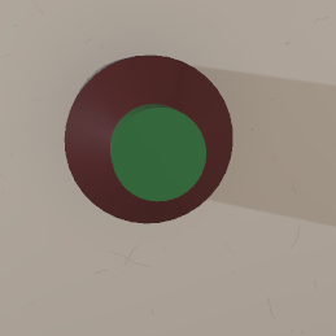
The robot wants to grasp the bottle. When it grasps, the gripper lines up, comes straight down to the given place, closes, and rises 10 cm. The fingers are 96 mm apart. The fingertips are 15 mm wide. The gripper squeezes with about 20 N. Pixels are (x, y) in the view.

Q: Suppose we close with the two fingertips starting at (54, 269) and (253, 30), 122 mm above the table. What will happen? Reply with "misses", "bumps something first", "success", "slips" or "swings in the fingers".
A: success
